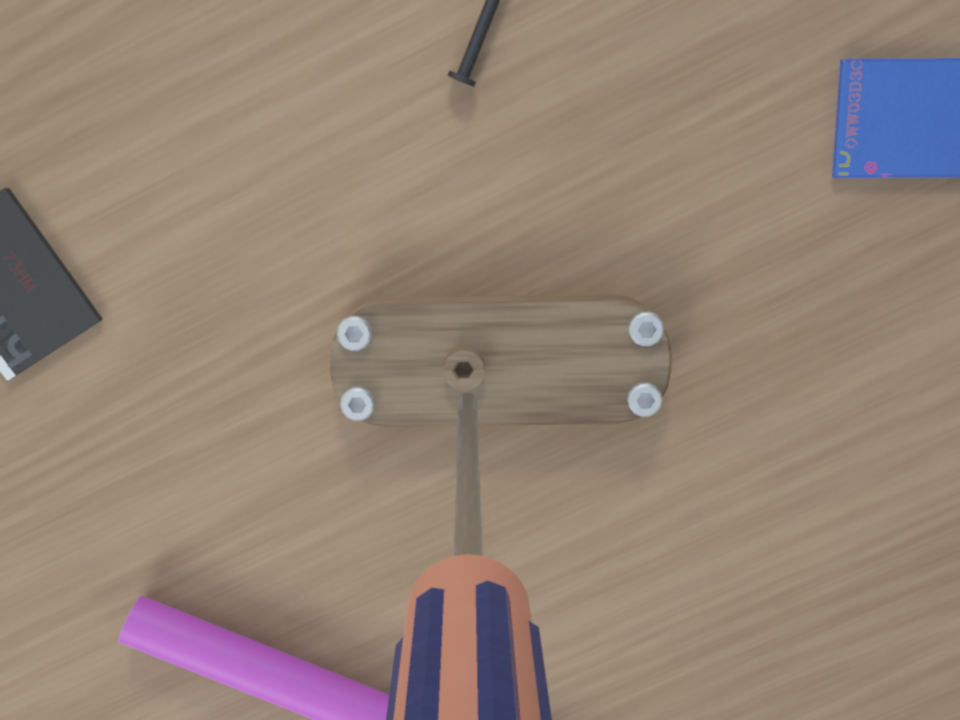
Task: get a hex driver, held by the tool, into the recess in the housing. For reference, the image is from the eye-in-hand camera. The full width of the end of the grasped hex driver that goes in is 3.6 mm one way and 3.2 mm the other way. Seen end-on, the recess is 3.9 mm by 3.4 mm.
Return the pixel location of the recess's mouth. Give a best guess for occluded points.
x=463, y=370
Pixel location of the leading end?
x=467, y=400
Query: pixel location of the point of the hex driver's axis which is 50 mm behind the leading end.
x=467, y=503
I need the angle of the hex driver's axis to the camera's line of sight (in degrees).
17°
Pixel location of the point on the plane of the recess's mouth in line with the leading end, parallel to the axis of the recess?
x=468, y=389
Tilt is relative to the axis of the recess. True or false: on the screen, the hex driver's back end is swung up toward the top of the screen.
False
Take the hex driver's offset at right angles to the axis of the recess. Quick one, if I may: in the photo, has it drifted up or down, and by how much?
Down, 3.7 mm
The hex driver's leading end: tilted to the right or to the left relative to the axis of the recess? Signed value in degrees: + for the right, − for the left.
-1
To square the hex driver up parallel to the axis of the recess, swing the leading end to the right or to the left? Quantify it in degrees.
right, 1°
